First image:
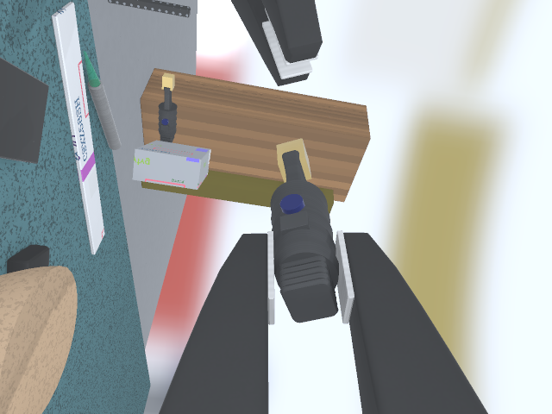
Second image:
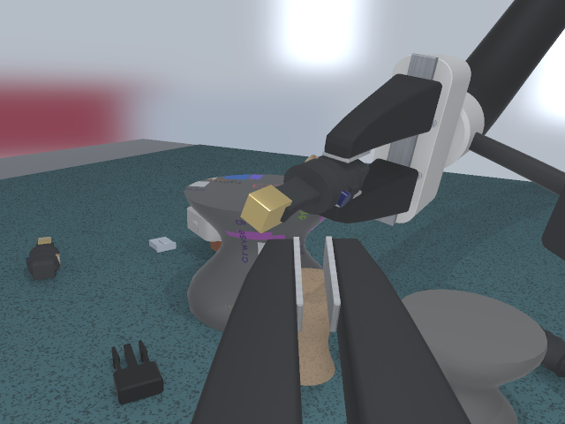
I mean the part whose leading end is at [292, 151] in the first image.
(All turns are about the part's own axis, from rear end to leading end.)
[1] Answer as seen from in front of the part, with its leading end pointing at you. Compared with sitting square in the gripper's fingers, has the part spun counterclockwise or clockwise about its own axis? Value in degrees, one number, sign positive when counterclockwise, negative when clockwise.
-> -16.7
